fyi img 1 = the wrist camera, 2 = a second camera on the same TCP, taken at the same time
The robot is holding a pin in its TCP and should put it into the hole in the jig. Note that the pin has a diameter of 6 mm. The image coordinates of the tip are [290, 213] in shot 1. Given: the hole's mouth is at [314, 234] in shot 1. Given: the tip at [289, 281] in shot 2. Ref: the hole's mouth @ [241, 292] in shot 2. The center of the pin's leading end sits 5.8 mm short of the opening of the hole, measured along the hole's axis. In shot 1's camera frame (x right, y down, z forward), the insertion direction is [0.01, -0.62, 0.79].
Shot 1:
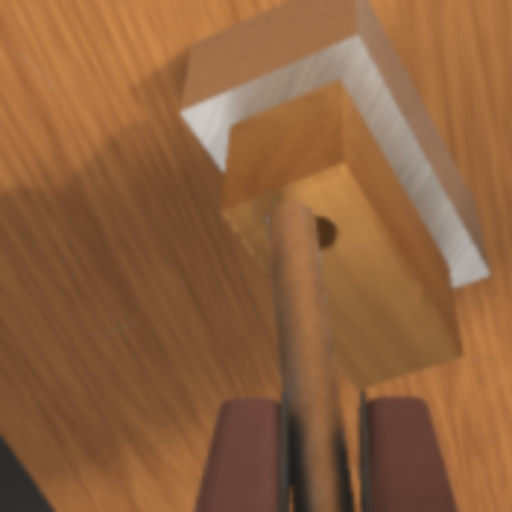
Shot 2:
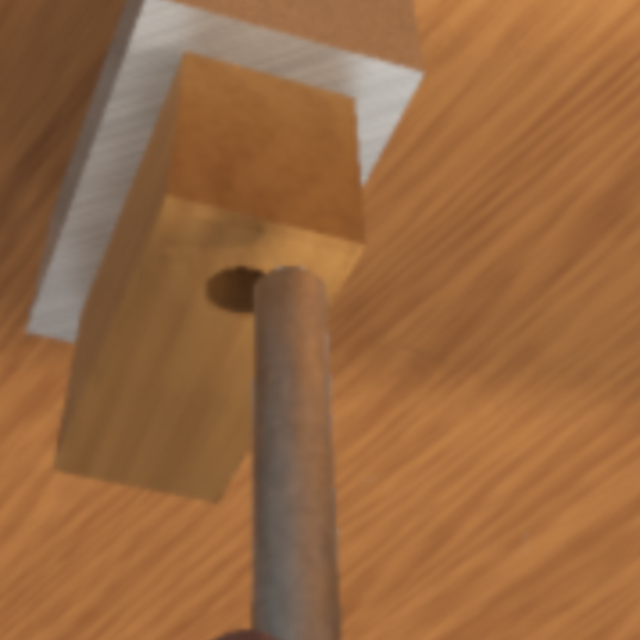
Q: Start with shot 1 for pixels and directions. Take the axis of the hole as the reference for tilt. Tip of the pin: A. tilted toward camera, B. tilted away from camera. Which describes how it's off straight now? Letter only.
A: A
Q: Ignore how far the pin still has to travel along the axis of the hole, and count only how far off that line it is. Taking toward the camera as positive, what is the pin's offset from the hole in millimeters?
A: 8.9 mm
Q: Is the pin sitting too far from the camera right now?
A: No
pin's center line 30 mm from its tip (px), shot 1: [314, 422]
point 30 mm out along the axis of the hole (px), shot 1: [316, 419]
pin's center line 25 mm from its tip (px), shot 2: [295, 608]
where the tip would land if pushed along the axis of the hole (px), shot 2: [289, 228]
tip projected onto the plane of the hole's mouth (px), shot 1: [290, 183]
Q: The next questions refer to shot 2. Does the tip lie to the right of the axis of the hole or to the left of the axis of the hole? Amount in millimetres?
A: right, 4.1 mm
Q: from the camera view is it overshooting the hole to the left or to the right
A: to the right
